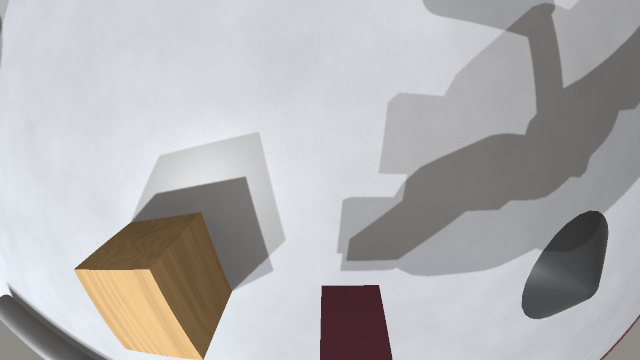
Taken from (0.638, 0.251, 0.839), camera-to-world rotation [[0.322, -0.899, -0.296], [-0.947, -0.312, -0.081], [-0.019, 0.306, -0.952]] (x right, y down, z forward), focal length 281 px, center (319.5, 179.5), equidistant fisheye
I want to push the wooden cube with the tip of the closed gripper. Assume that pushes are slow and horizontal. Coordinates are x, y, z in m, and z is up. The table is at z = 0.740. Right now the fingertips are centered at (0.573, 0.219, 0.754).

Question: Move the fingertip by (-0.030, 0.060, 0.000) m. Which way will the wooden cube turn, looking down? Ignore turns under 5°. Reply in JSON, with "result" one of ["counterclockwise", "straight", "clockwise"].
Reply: {"result": "clockwise"}
